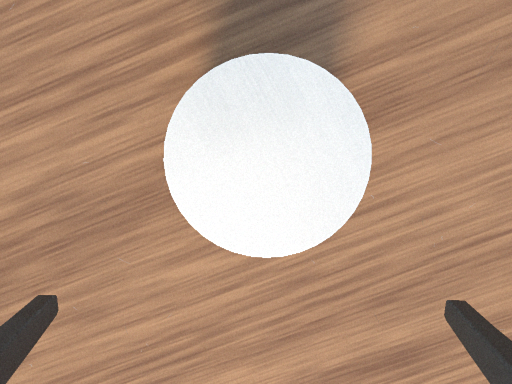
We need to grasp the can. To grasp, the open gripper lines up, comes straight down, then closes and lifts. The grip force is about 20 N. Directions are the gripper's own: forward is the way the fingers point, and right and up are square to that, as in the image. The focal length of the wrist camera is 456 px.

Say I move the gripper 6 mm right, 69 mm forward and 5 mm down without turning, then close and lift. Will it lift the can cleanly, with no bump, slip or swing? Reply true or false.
false

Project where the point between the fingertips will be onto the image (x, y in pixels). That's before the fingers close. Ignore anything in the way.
(267, 232)

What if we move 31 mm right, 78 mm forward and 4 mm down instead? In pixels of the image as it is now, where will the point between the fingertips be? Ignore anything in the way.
(322, 224)

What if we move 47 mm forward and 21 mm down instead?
(252, 292)

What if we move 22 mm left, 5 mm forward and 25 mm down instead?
(179, 370)

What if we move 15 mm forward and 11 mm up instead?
(251, 247)

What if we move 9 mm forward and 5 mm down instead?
(251, 305)

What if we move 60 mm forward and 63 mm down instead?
(251, 364)

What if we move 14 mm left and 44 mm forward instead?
(215, 244)

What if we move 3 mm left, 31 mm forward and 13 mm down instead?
(242, 292)
